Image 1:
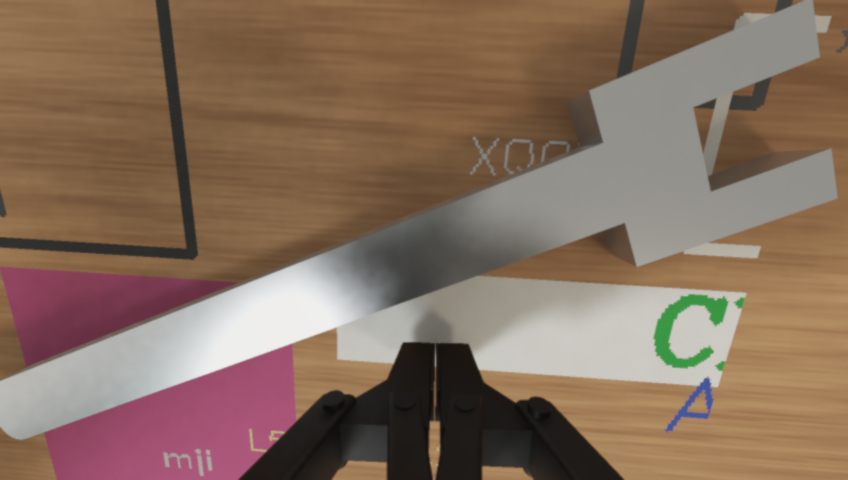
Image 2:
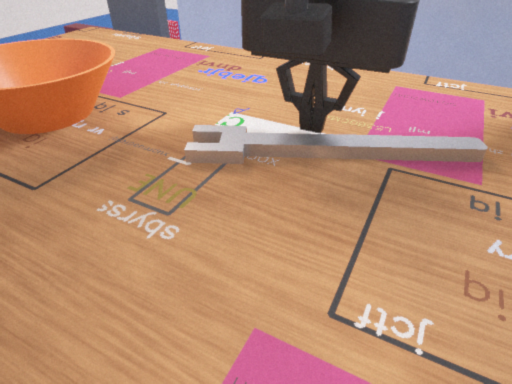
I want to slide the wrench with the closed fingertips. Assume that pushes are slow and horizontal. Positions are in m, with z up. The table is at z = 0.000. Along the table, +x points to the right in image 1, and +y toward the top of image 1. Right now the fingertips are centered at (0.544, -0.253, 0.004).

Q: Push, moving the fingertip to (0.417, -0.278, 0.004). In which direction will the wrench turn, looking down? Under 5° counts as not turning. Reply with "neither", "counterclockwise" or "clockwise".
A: neither

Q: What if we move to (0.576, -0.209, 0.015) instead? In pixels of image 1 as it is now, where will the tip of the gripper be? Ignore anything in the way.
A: (574, 218)
